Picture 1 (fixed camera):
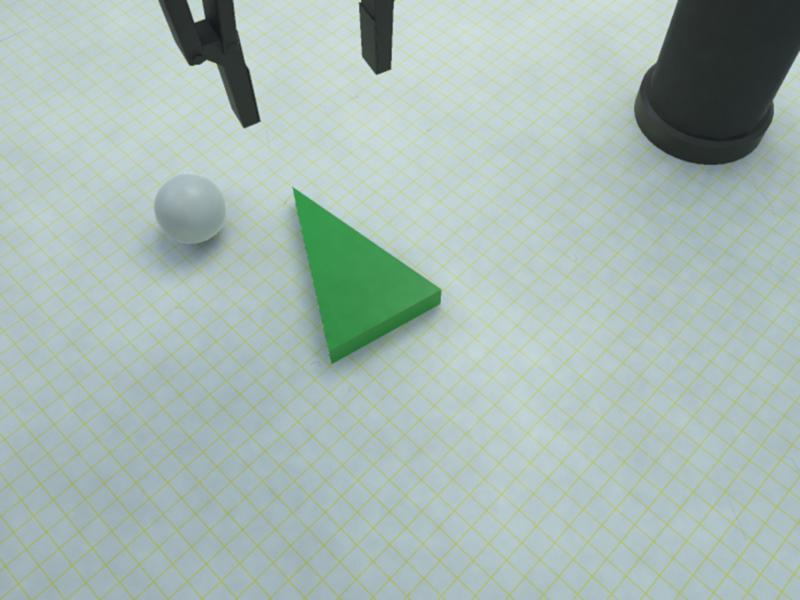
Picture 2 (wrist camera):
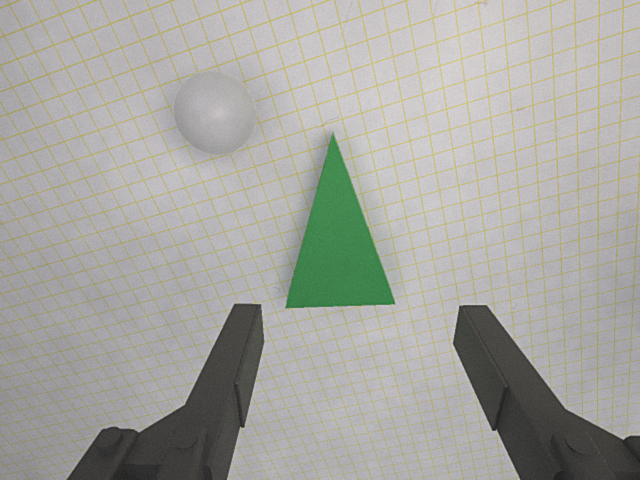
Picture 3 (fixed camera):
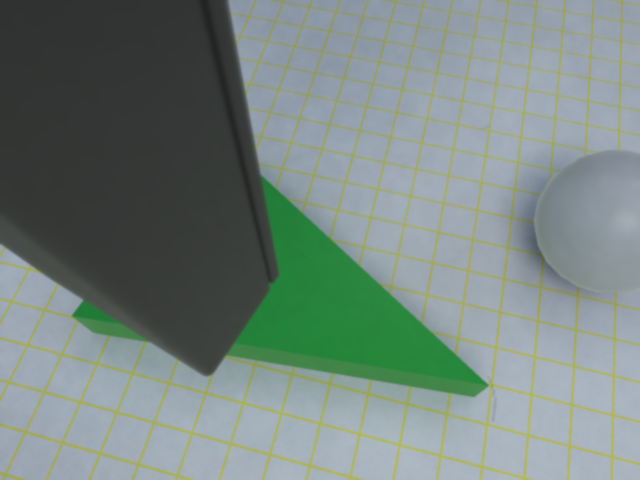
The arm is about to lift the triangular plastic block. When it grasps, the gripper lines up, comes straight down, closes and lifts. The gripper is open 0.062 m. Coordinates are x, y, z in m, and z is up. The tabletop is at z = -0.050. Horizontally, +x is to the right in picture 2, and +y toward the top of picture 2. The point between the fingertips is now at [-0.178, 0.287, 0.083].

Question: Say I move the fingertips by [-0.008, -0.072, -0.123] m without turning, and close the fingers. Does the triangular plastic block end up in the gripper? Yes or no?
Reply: No

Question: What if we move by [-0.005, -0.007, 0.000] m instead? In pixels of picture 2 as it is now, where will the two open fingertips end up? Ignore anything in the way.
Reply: [248, 340] and [436, 342]

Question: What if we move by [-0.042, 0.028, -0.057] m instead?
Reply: [182, 187] and [326, 187]

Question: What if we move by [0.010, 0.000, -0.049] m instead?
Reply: [302, 255] and [443, 256]

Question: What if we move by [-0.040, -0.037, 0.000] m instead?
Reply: [160, 403] and [329, 405]

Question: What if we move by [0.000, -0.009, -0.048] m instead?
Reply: [281, 272] and [419, 273]

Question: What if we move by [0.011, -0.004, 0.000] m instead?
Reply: [296, 334] and [486, 336]

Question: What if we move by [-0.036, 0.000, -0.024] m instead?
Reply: [178, 283] and [339, 284]
